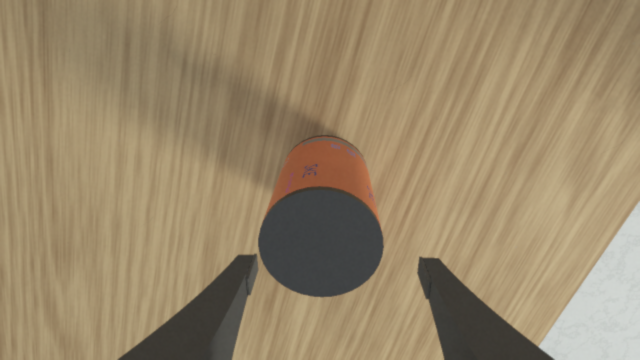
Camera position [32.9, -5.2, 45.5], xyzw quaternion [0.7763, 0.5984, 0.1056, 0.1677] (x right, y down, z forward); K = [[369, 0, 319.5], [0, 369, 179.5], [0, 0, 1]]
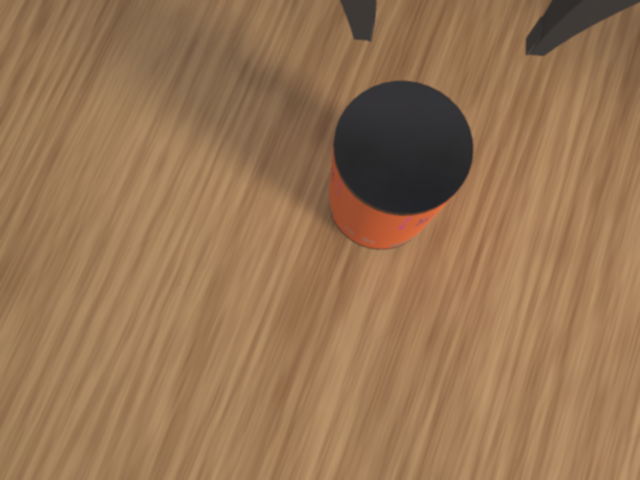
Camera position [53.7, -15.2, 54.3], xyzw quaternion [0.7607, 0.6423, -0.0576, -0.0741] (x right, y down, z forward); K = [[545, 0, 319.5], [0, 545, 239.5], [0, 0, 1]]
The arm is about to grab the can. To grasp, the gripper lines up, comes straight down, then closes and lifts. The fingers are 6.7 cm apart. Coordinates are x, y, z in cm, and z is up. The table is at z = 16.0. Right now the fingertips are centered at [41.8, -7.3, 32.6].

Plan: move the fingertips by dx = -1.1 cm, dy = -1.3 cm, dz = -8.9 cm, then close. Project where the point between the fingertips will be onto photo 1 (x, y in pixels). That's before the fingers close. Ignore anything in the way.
[311, 170]

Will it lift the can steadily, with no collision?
No.

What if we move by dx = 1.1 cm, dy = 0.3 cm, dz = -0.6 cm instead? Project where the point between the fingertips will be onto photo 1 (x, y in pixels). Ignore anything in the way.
[349, 274]

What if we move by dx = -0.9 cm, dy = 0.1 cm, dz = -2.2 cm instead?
[334, 219]

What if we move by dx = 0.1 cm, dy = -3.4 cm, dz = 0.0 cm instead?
[261, 281]

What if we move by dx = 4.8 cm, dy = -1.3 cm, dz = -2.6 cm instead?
[334, 312]
